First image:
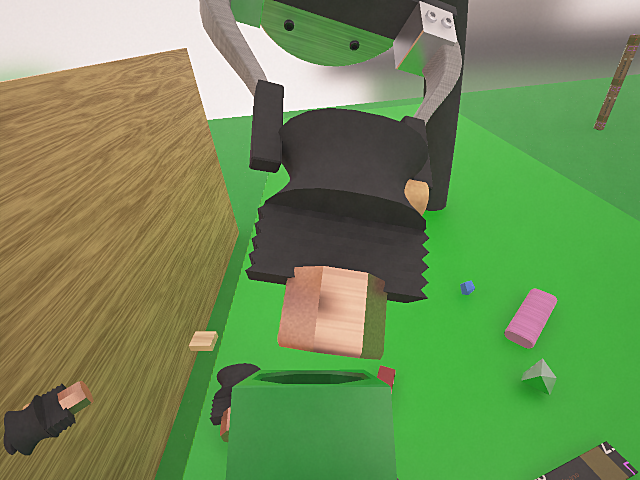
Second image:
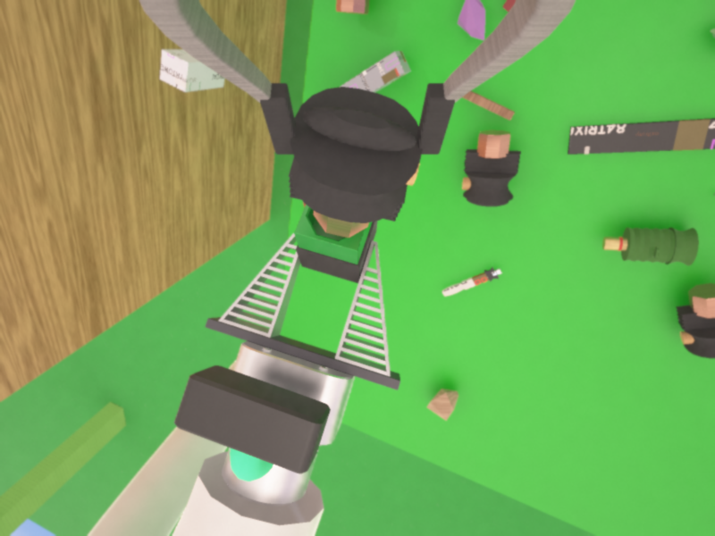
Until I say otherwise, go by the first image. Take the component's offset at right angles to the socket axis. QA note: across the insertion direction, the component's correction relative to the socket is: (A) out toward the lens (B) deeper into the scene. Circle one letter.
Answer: B

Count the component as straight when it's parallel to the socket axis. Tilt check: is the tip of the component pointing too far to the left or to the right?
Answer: left

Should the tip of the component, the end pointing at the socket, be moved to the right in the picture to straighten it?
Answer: Yes

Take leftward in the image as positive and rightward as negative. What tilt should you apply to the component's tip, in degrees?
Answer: -8°

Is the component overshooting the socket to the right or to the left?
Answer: right
